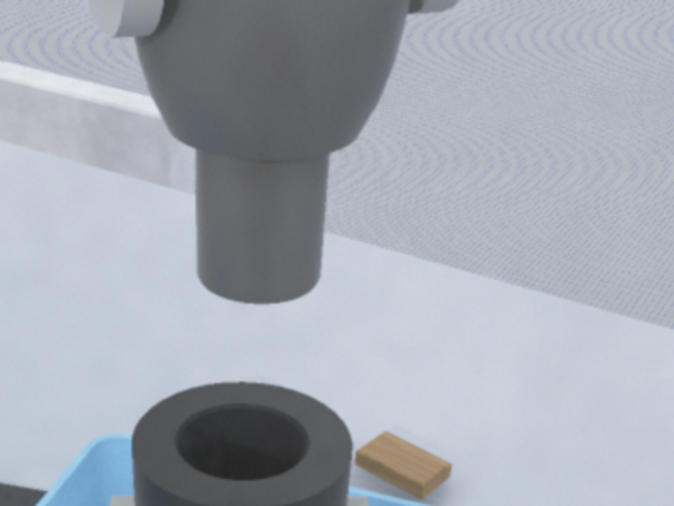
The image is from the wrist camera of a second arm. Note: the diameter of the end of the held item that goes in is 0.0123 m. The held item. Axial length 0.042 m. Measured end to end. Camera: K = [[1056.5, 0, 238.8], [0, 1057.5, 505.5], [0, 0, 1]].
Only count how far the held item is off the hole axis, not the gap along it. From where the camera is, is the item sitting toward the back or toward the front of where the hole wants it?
back

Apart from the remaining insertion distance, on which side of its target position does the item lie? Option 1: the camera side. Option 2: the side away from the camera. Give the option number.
2
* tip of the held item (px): x=258, y=276
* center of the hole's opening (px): x=242, y=440
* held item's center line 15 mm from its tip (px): x=263, y=123
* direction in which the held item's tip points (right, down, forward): [-0.02, 0.78, 0.62]
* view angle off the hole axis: 55 degrees
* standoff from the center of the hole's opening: 18.2 mm
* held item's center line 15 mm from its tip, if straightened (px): x=262, y=123
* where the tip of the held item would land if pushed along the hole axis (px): x=253, y=428
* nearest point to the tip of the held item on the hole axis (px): x=245, y=286
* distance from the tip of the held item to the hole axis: 2.5 mm
